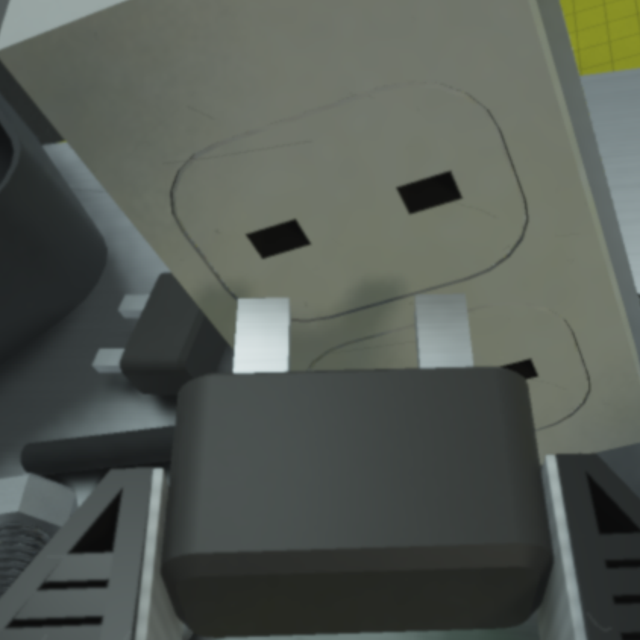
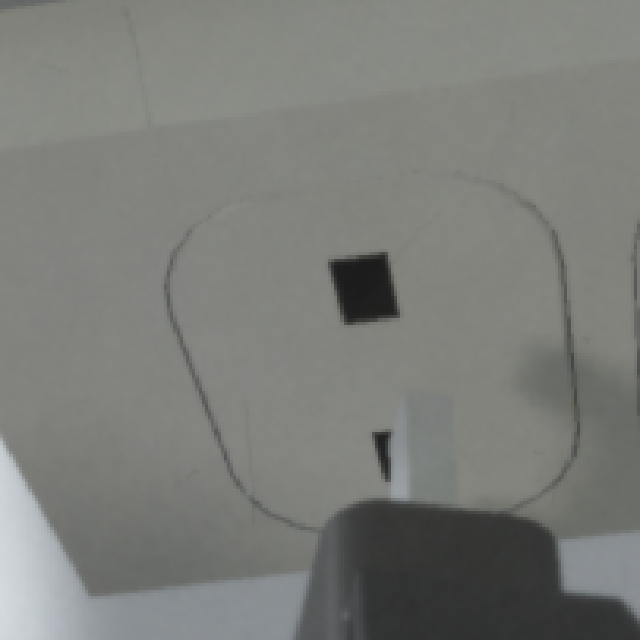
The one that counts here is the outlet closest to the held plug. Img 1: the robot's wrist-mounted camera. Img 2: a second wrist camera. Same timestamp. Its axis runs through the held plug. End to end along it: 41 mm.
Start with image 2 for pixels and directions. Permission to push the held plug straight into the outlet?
No. Turn the held plug 21° anticlockwise, as seen from its tail end. Then push it straight in.
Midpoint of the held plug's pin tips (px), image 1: (352, 304)
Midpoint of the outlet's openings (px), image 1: (352, 216)
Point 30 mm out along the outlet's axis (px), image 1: (357, 394)
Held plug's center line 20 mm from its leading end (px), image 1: (355, 434)
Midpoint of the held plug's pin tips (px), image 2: (394, 499)
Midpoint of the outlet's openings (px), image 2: (385, 377)
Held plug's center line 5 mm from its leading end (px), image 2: (395, 542)
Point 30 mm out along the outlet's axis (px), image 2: (392, 628)
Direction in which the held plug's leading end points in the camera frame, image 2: [-0.05, -0.81, 0.59]
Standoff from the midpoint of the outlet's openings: 15 mm
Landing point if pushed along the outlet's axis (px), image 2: (390, 380)
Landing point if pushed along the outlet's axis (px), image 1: (350, 219)
